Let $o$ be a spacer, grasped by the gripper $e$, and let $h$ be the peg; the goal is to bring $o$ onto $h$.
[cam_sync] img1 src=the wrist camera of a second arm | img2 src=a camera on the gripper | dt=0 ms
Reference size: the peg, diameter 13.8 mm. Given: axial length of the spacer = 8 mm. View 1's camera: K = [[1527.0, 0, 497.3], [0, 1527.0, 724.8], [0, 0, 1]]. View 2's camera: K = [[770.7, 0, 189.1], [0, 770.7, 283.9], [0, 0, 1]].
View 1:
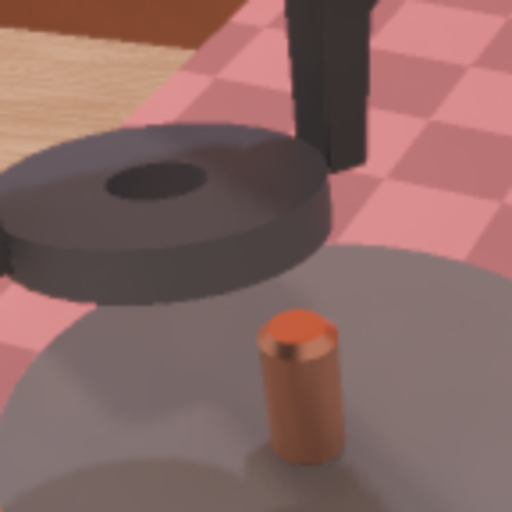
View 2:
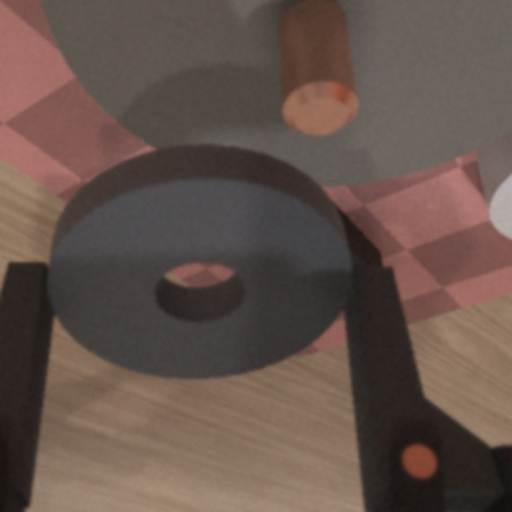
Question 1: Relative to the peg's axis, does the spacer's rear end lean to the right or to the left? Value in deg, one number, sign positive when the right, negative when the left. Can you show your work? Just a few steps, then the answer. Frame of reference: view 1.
Leading end at (166, 234)
10 mm back along its center line: (154, 166)
If it were straight, that would be at (155, 172)
The difference has a component of 1.3 px to the left
At about 7.04 px/mm, that's 1.3 / 7.04 = 0.2 mm
Its rear end leans asin(0.2 / 10) = 1° that way, so its leading end points to the right
Final answer: -1

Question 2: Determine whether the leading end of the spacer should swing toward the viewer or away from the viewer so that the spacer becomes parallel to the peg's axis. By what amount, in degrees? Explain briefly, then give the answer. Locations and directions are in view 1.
Leading end at (166, 234)
10 mm back along its center line: (154, 166)
If it were straight, that would be at (155, 172)
The difference has a component of 6.3 px away from the viewer
At about 3.63 px/mm, that's 6.3 / 3.63 = 1.7 mm
Its rear end leans asin(1.7 / 10) = 10° that way, so its leading end points toward the viewer
Final answer: away, 10°

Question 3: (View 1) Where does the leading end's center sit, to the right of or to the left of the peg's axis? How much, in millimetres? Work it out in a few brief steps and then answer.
Leading end at (166, 234), peg at (297, 326)
Gap along the axis ≈ 27.7 mm
Pushed straight on, it lands at (191, 386)
Its miss has a component of 112.2 px to the left
Scale that way ≈ 6.07 px/mm
Offset = 112.2 / 6.07 = 18.5 mm
Final answer: left, 18.5 mm

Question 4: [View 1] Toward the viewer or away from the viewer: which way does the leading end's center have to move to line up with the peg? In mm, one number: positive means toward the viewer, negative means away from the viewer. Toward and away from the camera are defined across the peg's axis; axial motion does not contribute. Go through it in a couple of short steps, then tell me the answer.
View 1: leading end at (166, 234), peg at (297, 326)
View 2: leading end at (198, 258), peg at (321, 117)
Let g be the gap along the axis, d the offset away from view 1's camera, and s the offset to the right in view 1
s ≈ -18.5 mm
In view 1 it looks 14.6 mm out along the axis: 0.82 g + 0.57 d + 0.02 s = 14.6
In view 2 it looks 20.8 mm out along the axis: 0.73 g - 0.57 d + 0.38 s = 20.8
Solving: g = 27.6 mm, d = -13.5 mm
Final answer: -13.5
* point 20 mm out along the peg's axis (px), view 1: (286, 220)
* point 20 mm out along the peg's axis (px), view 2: (329, 204)
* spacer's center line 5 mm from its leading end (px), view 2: (199, 280)
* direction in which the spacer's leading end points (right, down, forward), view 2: [-0.03, -0.75, 0.66]
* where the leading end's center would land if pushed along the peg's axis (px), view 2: (200, 136)
